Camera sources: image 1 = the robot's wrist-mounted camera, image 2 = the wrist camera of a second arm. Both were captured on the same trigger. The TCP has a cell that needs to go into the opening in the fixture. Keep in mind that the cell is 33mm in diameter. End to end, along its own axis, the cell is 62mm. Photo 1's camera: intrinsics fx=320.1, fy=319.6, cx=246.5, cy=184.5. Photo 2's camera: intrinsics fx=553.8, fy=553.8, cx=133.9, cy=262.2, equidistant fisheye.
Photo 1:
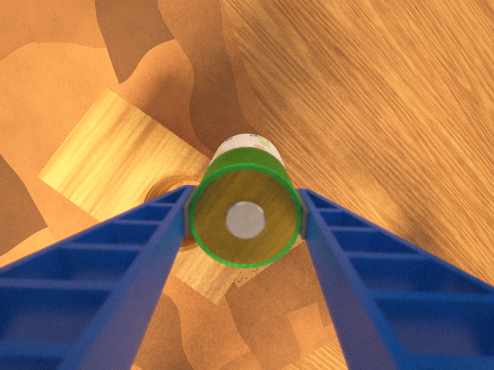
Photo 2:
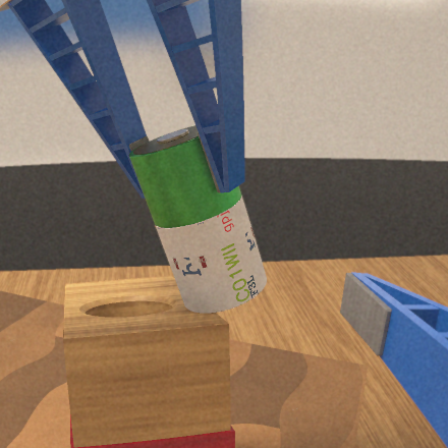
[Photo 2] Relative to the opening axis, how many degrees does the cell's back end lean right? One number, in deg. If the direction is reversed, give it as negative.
-16

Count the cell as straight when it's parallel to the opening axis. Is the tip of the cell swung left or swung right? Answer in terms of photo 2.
It's swung right.

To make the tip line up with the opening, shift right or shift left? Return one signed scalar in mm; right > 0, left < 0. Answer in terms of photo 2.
-38

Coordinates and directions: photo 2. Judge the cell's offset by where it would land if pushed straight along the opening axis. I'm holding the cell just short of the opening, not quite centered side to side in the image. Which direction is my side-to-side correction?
Leftward.

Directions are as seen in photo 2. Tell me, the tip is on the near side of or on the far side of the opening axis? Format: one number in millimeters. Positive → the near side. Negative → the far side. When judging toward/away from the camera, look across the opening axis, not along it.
9

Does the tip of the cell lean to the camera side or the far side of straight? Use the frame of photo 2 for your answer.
It leans to the far side, by 14°.

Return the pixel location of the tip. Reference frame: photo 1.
(247, 168)

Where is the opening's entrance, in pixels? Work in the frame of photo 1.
(177, 211)

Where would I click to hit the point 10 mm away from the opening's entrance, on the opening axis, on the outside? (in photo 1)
(173, 211)

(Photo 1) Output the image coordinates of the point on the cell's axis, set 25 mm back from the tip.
(246, 183)

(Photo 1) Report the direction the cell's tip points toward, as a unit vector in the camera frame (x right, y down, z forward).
[0.01, -0.29, 0.96]

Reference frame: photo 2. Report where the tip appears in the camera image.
(225, 290)

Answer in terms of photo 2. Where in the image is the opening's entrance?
(128, 305)

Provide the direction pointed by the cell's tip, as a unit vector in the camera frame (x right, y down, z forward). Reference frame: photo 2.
[0.35, 0.88, 0.33]

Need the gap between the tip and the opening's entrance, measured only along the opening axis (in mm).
6

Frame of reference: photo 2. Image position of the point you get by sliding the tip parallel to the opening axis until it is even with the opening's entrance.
(225, 305)

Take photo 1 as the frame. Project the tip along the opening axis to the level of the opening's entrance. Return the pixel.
(246, 169)
